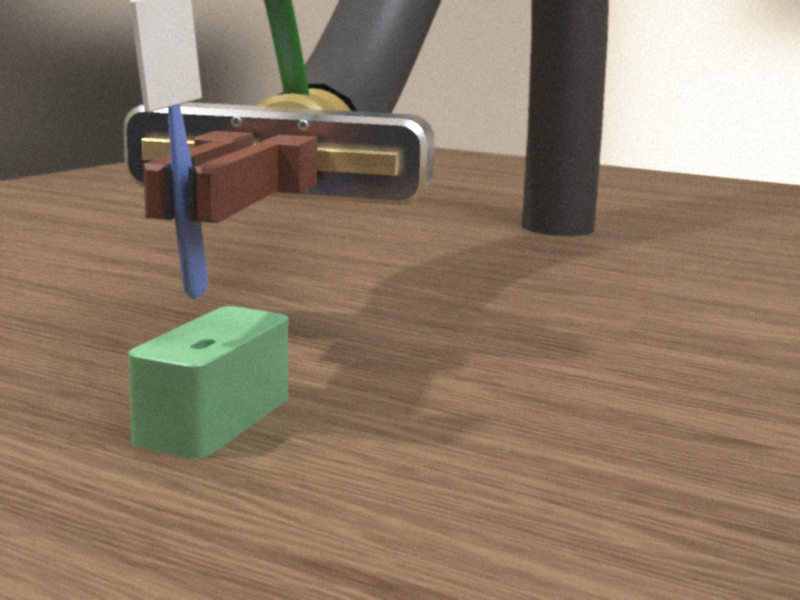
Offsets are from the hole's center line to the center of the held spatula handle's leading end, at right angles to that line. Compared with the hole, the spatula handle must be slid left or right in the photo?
Right

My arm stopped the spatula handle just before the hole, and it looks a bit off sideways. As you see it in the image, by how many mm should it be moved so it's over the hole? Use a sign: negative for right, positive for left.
-2.2 mm

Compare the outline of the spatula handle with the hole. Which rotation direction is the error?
Clockwise

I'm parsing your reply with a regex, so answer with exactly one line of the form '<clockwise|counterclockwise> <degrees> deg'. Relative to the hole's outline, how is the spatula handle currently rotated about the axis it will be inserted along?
clockwise 7.3 deg

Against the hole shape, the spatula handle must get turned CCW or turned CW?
CCW

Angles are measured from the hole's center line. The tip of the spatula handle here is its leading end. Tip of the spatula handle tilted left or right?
Right

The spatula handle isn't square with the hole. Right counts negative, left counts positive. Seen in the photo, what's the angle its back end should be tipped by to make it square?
-5.3°

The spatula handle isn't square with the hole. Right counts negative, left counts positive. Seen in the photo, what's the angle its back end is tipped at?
5.3°

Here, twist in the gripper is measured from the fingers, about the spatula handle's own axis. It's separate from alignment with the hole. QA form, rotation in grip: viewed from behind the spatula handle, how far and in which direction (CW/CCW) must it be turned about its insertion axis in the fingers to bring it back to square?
18.4° CCW

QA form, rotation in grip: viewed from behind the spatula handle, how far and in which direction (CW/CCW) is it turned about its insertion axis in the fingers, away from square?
18.4° CW

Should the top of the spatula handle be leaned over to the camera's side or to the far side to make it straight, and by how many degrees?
To the far side, 4.3 degrees.

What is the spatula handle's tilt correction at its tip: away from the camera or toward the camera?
The tip needs 4.3° toward the camera.
